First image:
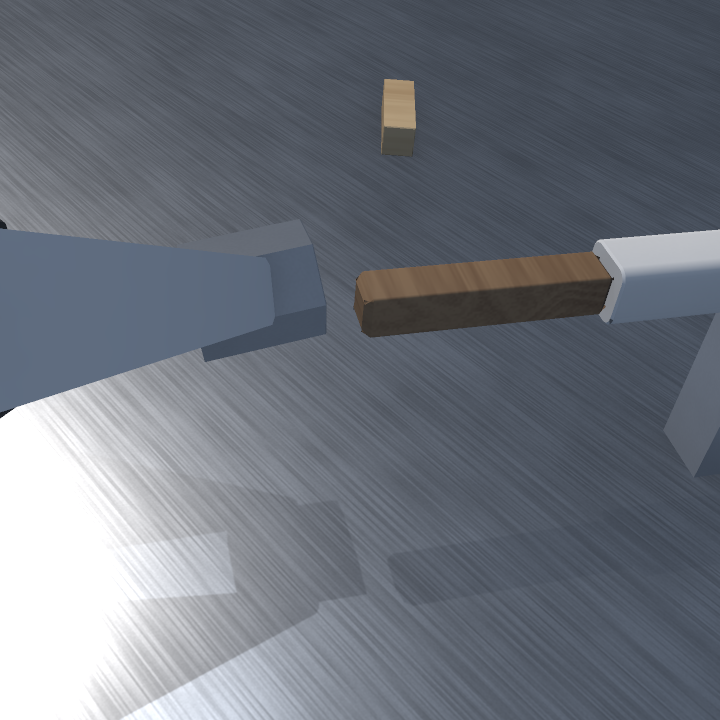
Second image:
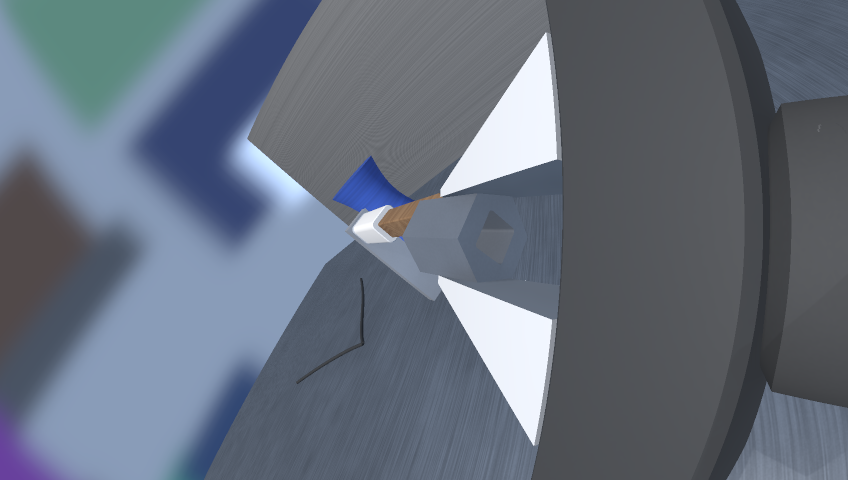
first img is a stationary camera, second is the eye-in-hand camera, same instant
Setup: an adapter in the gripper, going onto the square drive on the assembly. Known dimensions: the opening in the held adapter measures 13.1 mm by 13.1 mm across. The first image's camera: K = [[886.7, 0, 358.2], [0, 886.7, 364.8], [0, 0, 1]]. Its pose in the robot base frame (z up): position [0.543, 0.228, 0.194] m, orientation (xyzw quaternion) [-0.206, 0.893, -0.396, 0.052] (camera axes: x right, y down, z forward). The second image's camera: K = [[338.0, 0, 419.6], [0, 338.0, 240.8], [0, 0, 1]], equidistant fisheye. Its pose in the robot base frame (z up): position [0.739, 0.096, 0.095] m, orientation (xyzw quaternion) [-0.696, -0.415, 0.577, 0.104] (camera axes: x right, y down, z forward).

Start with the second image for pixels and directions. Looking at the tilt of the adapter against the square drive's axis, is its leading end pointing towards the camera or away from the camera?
towards
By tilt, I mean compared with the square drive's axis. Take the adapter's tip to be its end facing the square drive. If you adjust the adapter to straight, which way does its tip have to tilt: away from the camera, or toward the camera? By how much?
Away from the camera, 7 degrees
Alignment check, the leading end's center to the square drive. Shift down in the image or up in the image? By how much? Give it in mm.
9 mm up
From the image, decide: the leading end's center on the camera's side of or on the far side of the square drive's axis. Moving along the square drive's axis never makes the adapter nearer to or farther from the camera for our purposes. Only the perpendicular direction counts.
camera's side
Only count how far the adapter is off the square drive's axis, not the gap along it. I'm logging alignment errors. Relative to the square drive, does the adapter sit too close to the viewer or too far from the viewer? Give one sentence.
It sits too close to the viewer.
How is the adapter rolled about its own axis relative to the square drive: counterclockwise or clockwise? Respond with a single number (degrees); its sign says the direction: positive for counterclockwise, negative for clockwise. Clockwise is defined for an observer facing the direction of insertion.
+10
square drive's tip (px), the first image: (358, 305)
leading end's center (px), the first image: (313, 276)
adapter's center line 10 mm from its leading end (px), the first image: (276, 284)
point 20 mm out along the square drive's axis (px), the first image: (281, 312)
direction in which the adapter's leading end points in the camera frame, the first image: [0.96, -0.23, 0.15]
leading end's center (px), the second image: (436, 236)
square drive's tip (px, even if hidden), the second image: (443, 212)
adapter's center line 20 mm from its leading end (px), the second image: (469, 236)
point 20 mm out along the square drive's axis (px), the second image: (469, 206)
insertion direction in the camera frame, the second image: [-0.42, 0.02, 0.91]
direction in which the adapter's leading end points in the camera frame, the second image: [-0.53, -0.03, 0.85]
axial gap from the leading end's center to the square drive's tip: 9 mm
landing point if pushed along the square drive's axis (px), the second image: (426, 236)
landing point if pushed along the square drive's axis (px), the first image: (347, 273)
